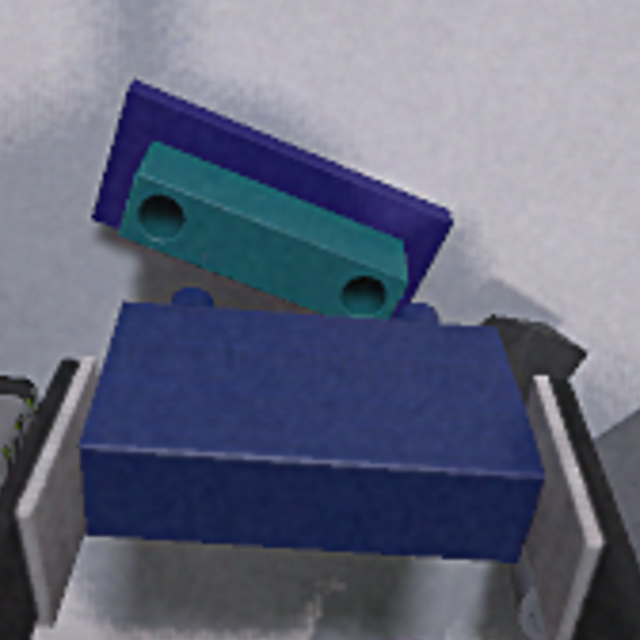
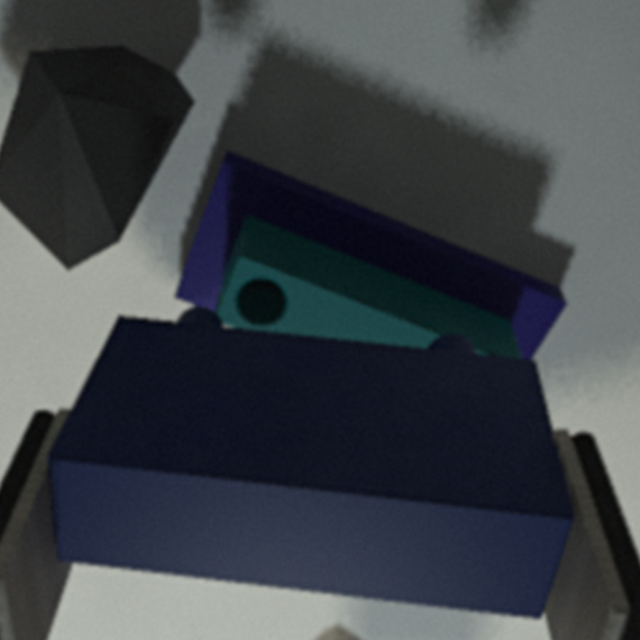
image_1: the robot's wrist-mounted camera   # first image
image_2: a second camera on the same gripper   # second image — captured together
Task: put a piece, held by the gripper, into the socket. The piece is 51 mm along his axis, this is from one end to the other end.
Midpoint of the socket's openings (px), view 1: [264, 259]
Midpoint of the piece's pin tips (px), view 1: [304, 312]
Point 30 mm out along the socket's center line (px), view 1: [251, 344]
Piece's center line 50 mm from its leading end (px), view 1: [308, 502]
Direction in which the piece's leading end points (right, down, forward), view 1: [0.03, -0.62, 0.79]
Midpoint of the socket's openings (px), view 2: [370, 343]
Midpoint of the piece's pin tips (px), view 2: [324, 340]
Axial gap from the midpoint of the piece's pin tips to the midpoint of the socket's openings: 10 mm
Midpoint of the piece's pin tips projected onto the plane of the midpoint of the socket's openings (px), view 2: [325, 313]
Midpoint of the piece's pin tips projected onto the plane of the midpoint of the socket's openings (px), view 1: [306, 287]

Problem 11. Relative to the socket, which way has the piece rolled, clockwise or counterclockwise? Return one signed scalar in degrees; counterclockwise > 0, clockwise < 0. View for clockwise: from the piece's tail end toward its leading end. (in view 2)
18

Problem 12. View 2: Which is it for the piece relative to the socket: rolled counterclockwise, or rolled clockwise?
Counterclockwise

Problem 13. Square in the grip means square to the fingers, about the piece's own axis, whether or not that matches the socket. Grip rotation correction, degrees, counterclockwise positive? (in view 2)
+3°

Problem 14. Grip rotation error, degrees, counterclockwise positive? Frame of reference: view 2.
-3°

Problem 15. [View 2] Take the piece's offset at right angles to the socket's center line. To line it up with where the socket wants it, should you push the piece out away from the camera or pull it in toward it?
Push out

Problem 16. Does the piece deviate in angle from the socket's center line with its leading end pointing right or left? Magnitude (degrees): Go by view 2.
Right, 2°

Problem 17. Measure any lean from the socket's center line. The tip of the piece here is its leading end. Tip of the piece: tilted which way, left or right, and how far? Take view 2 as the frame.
2° to the right

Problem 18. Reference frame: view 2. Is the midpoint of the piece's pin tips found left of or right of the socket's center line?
Left

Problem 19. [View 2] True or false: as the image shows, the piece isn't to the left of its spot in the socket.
False
